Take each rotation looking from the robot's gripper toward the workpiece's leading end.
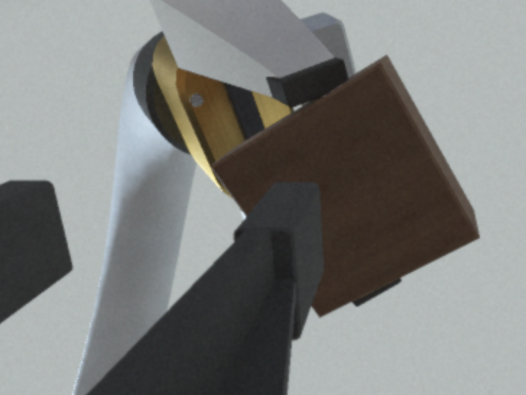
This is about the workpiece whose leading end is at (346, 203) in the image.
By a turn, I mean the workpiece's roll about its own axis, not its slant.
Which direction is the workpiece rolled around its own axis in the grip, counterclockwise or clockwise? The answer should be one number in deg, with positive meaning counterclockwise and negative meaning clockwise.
-19
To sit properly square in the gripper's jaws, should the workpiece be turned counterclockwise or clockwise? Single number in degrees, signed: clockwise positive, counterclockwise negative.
-19
